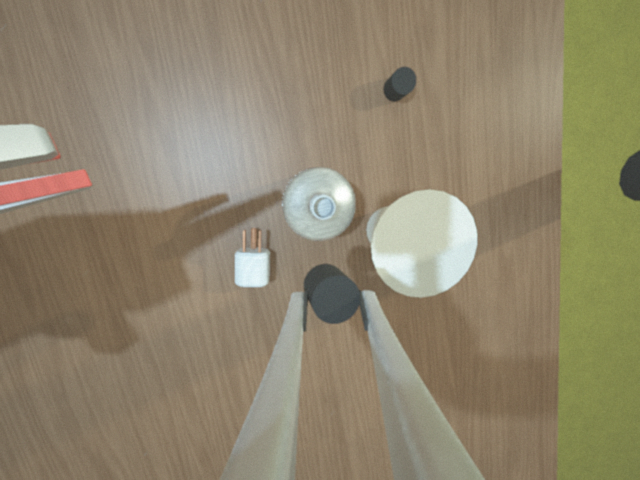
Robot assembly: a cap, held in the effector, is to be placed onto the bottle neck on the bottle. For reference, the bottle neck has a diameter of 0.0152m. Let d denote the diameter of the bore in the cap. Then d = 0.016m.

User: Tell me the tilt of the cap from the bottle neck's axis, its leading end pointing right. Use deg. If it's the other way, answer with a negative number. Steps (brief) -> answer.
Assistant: Leading end at (324, 284)
20 mm back along its center line: (335, 298)
If it were straight, that would be at (330, 300)
The difference has a component of 5.3 px right
At about 2.41 px/mm, that's 5.3 / 2.41 = 2.2 mm
Its rear end leans asin(2.2 / 20) = 6° that way, so its leading end points left
Answer: -6
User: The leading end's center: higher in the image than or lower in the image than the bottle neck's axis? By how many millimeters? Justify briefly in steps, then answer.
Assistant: Leading end at (324, 284), bottle neck at (323, 207)
Gap along the axis ≈ 42.7 mm
Pushed straight on, it lands at (316, 261)
Its miss has a component of 53.6 px down in the image
Scale that way ≈ 1.61 px/mm
Offset = 53.6 / 1.61 = 33.3 mm
Answer: Lower, 33.3 mm
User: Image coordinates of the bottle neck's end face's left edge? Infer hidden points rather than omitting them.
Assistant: (311, 207)
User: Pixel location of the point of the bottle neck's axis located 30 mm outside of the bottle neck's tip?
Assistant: (330, 212)
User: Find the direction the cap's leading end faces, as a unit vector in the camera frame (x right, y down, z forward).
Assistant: [-0.21, -0.15, 0.97]
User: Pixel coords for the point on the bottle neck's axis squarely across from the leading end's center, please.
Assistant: (334, 214)
